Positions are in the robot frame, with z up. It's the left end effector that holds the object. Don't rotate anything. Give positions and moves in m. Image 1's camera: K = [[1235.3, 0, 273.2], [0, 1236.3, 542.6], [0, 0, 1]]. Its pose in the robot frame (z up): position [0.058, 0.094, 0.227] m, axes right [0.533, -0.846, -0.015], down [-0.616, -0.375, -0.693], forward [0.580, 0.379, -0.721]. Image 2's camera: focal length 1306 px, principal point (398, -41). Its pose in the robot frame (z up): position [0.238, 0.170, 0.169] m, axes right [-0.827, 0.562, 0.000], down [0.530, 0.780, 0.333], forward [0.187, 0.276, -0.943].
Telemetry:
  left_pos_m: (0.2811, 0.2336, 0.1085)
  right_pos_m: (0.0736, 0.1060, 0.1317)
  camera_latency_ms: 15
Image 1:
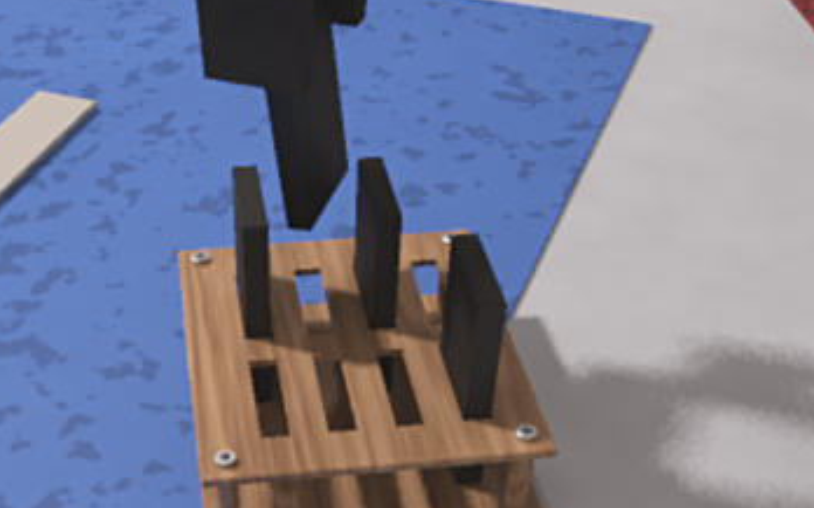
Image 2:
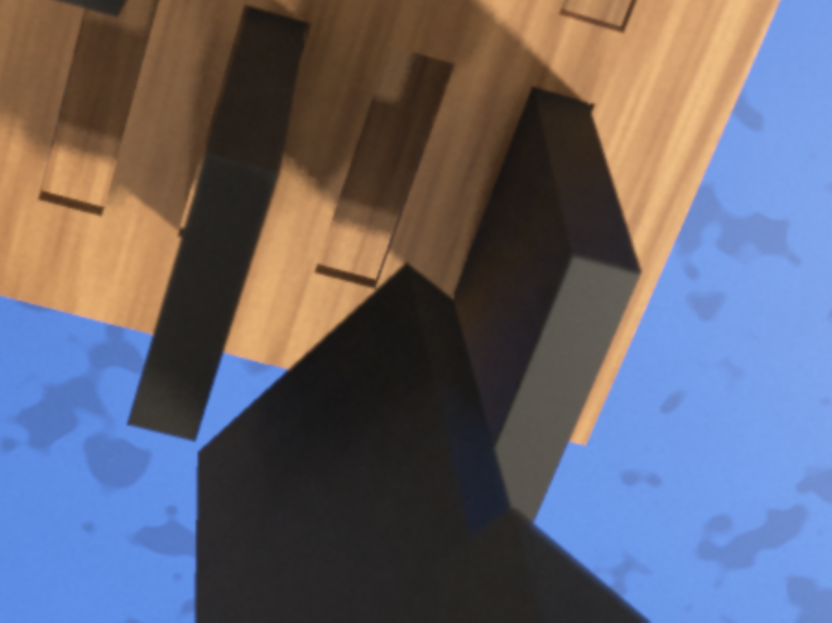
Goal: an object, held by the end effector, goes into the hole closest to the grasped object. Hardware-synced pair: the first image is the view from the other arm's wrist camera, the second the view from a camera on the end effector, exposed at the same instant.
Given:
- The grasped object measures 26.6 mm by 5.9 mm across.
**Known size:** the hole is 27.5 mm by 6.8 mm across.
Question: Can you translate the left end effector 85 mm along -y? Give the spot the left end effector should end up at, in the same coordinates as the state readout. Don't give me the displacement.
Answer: (0.2811, 0.1486, 0.1085)
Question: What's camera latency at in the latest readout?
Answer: 15 ms
